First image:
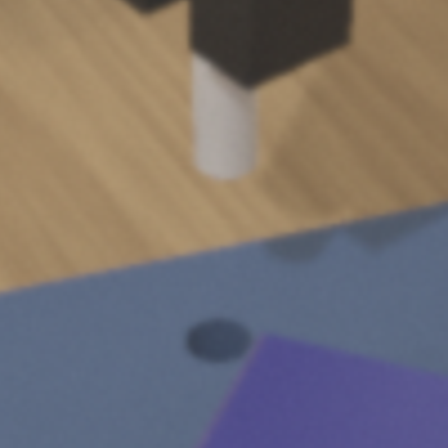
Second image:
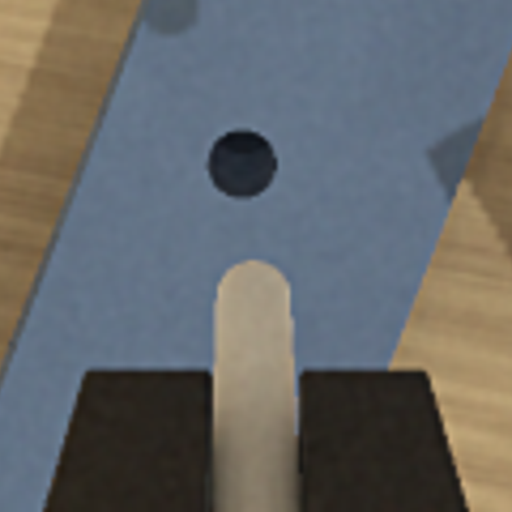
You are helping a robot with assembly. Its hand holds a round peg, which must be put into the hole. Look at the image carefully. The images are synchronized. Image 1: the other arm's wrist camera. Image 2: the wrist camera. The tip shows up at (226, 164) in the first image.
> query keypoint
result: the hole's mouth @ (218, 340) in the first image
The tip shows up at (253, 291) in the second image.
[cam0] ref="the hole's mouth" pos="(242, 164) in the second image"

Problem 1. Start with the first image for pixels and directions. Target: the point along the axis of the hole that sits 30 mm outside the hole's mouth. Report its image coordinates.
(216, 88)
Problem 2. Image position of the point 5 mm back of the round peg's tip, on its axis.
(225, 121)
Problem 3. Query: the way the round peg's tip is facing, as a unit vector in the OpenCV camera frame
[0.04, 0.77, 0.63]
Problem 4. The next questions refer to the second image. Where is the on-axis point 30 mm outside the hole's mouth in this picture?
(238, 357)
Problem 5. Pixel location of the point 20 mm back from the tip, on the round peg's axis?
(255, 469)
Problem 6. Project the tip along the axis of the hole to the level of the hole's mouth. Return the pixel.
(253, 161)
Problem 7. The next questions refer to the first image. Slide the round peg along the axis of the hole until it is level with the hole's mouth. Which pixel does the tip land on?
(227, 345)
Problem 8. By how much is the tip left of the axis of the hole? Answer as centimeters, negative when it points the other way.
-0.1
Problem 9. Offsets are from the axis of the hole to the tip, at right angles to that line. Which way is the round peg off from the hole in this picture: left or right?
right
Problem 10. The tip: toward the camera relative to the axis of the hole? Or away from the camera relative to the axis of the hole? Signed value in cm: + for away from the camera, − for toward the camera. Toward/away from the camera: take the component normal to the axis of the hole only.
-0.1
